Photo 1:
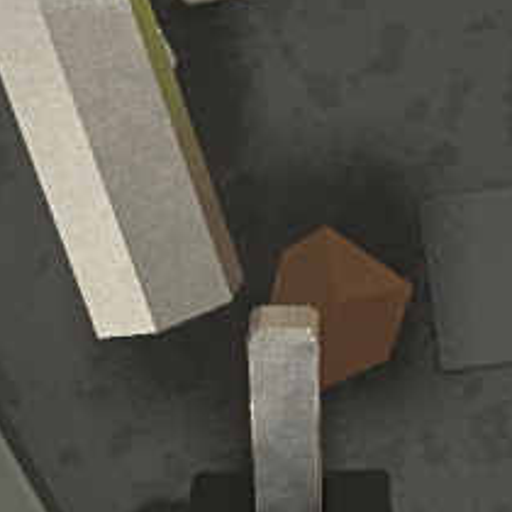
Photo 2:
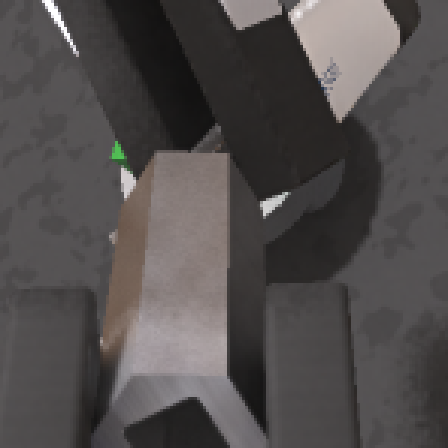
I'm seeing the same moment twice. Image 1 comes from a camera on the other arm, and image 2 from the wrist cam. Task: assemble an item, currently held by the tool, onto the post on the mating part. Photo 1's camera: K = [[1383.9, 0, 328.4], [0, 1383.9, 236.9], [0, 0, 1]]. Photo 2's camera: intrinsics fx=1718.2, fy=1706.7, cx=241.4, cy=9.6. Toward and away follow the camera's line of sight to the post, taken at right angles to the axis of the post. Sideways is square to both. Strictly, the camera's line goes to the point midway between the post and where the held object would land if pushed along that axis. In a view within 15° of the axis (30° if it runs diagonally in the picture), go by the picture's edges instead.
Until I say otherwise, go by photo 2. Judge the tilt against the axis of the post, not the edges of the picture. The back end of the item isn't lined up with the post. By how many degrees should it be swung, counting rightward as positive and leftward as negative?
-16°

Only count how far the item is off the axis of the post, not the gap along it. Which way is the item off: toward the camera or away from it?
Toward the camera, 10.1 mm.

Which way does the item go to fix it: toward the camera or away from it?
Away from the camera, 10.1 mm.

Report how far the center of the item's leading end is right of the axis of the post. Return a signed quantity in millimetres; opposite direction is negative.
0.6

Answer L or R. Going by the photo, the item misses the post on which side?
R

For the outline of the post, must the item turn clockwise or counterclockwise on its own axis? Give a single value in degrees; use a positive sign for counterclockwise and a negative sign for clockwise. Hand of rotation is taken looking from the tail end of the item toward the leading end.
2

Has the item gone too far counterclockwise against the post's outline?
No

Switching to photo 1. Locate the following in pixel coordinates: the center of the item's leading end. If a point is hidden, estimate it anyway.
(173, 309)

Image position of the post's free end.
(282, 316)

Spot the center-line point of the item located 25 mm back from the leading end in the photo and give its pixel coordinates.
(78, 42)

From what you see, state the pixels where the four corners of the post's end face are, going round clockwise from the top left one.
(256, 303), (311, 303), (310, 330), (252, 330)

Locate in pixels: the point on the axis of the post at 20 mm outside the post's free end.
(275, 111)

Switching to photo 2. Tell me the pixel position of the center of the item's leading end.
(192, 207)

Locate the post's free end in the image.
(142, 253)

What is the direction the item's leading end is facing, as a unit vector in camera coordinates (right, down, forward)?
[0.00, -0.33, 0.94]

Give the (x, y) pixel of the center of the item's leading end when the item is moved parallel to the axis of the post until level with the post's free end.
(201, 197)

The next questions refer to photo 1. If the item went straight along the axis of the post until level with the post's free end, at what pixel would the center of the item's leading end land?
(175, 333)

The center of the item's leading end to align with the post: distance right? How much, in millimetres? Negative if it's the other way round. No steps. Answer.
9.9

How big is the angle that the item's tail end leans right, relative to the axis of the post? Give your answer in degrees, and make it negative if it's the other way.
-16

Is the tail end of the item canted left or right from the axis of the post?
left
